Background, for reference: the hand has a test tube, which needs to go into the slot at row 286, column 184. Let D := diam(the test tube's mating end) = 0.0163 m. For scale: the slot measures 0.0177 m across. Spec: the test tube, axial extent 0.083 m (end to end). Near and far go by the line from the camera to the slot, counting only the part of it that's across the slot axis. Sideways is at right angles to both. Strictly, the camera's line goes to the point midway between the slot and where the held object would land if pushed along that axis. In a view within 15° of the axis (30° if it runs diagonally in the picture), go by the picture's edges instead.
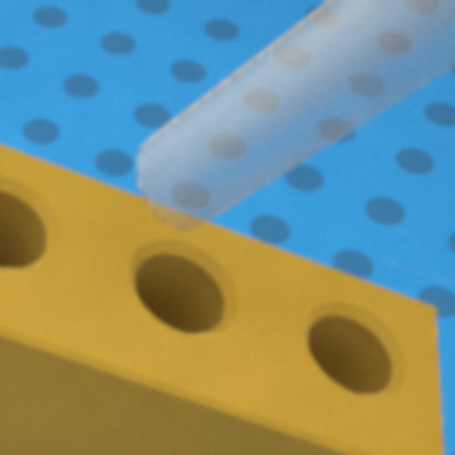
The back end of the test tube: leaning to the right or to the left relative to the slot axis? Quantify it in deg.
21 deg right
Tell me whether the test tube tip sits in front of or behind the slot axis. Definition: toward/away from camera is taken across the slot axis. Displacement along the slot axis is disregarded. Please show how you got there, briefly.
Tip at (169, 186), slot at (184, 286)
Gap along the axis ≈ 12.6 mm
Pushed straight in, it lands at (136, 240)
Its miss has a component of 11.5 px away from the viewer
Scale that way ≈ 3.88 px/mm
Offset = 11.5 / 3.88 = 3.0 mm
=> behind
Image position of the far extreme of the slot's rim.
(202, 258)
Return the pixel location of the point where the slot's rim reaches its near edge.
(165, 316)
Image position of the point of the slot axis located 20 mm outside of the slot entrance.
(245, 202)
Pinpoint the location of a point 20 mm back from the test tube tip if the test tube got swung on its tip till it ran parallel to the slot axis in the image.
(231, 84)
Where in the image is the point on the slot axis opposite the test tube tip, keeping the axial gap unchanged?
(221, 235)
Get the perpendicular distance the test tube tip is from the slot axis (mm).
12.1
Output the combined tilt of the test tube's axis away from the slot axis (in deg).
21
